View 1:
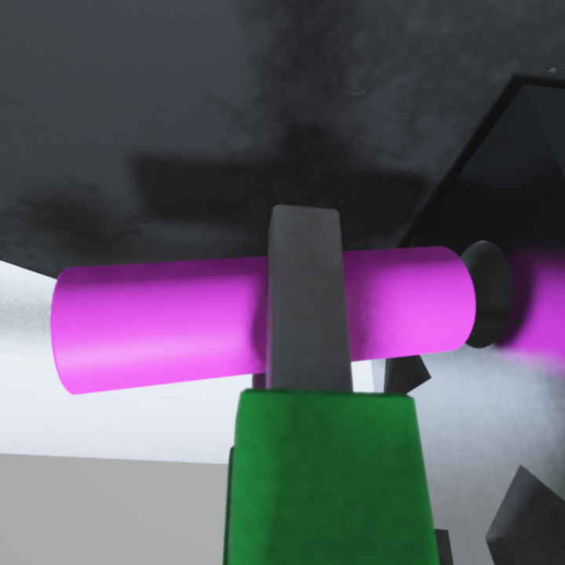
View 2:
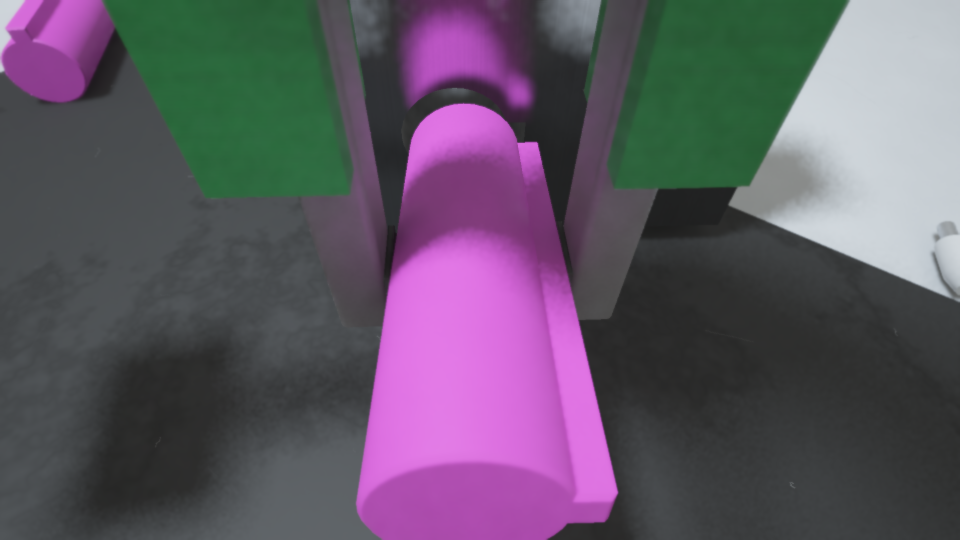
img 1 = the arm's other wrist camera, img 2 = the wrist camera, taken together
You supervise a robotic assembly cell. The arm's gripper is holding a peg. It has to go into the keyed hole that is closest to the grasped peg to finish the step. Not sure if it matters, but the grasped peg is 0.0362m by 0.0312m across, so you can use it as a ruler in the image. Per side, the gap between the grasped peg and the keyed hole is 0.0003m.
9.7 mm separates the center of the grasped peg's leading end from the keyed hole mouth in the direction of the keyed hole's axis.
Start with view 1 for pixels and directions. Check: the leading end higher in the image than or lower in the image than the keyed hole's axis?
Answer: lower
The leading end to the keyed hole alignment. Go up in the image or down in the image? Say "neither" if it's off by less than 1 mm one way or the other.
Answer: up
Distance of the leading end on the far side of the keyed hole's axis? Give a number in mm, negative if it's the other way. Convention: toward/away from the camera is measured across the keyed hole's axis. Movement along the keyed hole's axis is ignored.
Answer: 1.9
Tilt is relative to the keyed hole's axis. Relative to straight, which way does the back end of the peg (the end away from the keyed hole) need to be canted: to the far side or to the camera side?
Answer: Far side
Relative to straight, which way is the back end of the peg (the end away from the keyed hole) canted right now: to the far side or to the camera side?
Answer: Camera side
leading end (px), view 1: (442, 298)
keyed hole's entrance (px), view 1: (477, 294)
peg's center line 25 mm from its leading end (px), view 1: (364, 305)
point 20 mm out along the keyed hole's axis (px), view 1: (412, 290)
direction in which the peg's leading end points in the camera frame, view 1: [0.97, -0.07, 0.21]
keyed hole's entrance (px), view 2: (455, 135)
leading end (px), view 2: (464, 154)
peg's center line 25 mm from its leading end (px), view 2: (465, 203)
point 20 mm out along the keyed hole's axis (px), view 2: (456, 180)
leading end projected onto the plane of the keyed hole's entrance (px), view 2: (463, 134)
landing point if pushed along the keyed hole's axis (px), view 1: (472, 300)
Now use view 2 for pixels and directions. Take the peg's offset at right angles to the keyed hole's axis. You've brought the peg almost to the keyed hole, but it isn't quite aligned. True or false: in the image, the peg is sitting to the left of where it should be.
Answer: False
